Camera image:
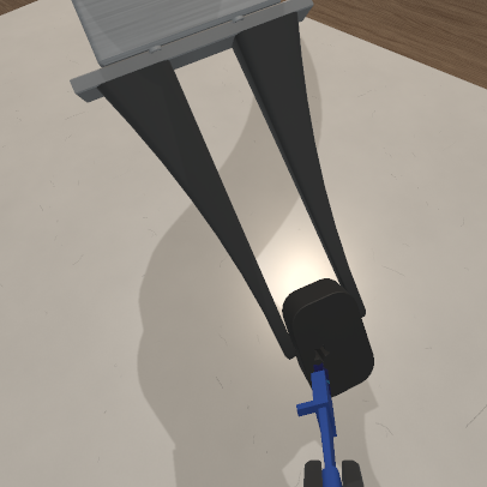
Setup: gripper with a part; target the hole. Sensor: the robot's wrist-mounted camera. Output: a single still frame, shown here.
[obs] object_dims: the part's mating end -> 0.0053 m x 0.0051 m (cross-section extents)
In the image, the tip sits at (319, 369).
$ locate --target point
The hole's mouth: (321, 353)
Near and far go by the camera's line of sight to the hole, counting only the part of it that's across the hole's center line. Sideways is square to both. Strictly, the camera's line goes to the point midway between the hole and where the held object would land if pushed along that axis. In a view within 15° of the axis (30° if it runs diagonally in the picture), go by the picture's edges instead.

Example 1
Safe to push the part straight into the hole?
Not yet. Swing the part's back end 16 degrees right, pivoting on its tip. Roll it 3 degrees counterclockwise, as seen from its back end. Shift the part 3.3 mm right. Then slide it straight in.
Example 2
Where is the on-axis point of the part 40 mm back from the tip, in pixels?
(330, 468)
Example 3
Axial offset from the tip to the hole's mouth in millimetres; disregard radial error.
6.5 mm
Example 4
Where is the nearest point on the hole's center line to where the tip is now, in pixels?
(326, 362)
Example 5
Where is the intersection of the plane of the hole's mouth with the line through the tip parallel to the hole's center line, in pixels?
(314, 360)
